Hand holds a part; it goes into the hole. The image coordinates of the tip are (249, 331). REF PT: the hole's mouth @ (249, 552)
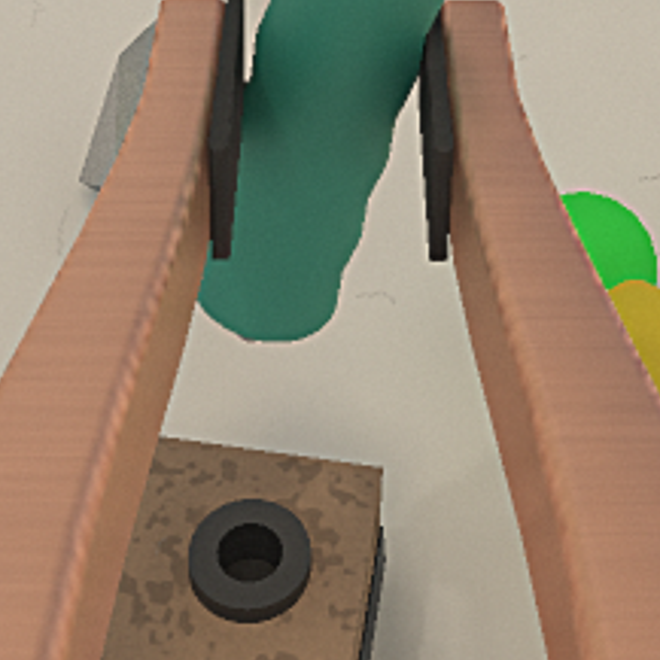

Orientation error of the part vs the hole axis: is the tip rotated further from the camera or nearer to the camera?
Nearer
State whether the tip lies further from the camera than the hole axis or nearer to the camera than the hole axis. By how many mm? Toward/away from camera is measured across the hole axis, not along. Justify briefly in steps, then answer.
Tip at (249, 331), hole at (249, 552)
Gap along the axis ≈ 35.6 mm
Pushed straight in, it lands at (251, 518)
Its miss has a component of 33.2 px further from the camera
Scale that way ≈ 7.21 px/mm
Offset = 33.2 / 7.21 = 4.6 mm
Answer: 4.6 mm further
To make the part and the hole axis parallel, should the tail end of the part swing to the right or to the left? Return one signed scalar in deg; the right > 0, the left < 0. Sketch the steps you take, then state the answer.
Tip at (249, 331)
30 mm back along its center line: (312, 132)
If it were straight, that would be at (246, 137)
The difference has a component of 66.2 px to the right
At about 9.82 px/mm, that's 66.2 / 9.82 = 6.7 mm
Its tail end leans asin(6.7 / 30) = 13° that way, so its tip points to the left
Answer: -13
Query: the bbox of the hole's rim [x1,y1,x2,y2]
[216, 523, 282, 582]
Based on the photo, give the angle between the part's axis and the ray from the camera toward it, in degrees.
44
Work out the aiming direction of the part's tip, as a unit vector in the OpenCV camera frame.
[-0.26, 0.81, 0.53]
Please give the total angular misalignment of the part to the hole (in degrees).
13
